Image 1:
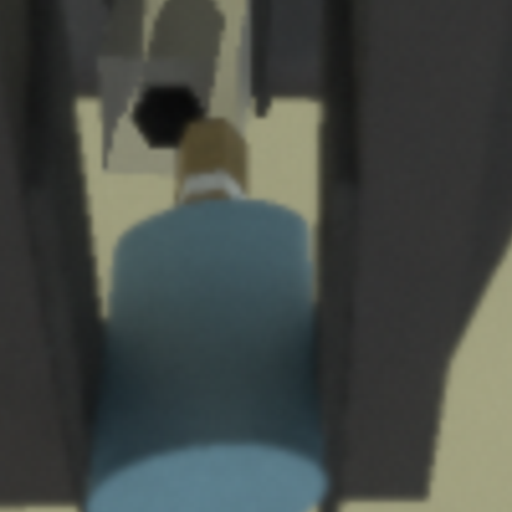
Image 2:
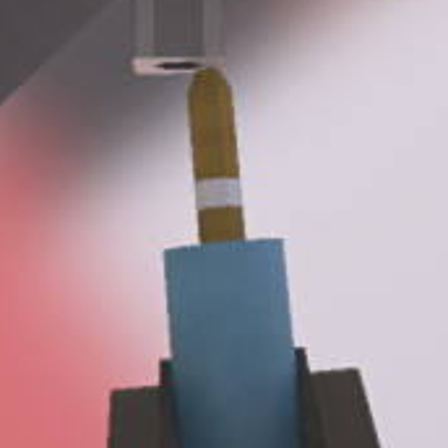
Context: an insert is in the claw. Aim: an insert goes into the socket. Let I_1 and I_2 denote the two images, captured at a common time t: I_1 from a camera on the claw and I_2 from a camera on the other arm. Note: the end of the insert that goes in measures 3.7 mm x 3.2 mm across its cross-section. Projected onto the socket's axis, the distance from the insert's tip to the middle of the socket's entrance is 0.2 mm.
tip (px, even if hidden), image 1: [212, 136]
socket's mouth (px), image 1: [169, 117]
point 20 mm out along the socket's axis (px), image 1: [132, 291]
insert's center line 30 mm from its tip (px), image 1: [207, 397]
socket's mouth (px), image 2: [179, 65]
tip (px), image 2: [207, 69]
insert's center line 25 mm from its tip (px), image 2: [235, 392]
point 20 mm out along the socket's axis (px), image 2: [182, 322]
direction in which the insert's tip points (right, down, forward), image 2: [-0.08, -0.95, 0.31]
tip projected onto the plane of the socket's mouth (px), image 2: [207, 67]
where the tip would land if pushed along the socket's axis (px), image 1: [213, 134]
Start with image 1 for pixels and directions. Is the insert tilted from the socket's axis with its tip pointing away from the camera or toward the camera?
away
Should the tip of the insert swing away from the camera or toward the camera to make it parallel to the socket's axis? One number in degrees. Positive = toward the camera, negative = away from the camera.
3
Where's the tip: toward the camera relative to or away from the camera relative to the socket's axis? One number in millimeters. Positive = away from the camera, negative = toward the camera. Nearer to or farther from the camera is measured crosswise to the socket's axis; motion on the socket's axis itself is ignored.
0.5
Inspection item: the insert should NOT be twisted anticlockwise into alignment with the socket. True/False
True
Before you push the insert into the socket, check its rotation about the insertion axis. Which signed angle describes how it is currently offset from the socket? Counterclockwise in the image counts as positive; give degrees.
+8°
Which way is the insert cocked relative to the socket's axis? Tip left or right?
left
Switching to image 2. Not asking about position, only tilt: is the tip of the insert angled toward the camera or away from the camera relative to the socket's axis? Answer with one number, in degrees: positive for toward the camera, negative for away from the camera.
-2
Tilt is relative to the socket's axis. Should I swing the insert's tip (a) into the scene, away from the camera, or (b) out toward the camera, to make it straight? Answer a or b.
b
